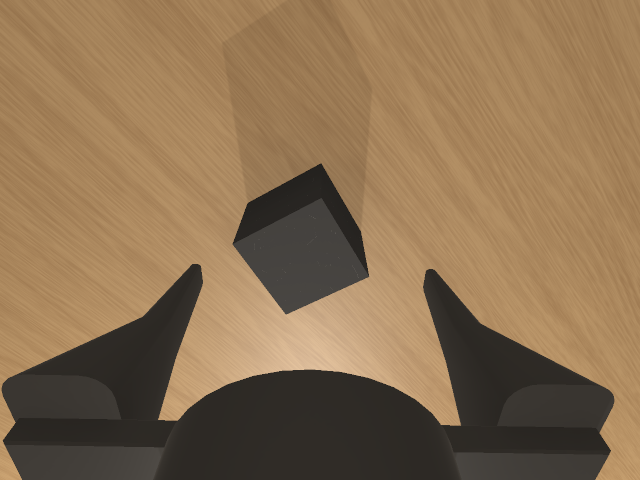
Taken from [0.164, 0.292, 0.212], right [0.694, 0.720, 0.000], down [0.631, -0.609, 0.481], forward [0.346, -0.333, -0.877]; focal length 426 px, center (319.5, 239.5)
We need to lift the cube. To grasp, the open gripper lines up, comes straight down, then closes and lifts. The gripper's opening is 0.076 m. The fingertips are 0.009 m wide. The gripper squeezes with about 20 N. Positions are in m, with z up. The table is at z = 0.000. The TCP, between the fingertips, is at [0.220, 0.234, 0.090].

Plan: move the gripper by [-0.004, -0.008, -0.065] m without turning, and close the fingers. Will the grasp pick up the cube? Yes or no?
No

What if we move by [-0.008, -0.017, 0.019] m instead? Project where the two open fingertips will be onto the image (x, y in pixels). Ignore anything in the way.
[131, 323] and [378, 328]

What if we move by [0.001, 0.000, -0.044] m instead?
[228, 218] and [403, 222]

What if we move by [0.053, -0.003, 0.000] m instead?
[306, 360] and [502, 364]

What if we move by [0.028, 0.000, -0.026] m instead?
[271, 281] and [452, 285]

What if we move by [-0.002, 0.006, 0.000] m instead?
[208, 258] and [435, 263]

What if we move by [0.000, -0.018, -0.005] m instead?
[174, 295] and [382, 300]

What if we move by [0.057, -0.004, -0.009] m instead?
[311, 353] and [496, 356]
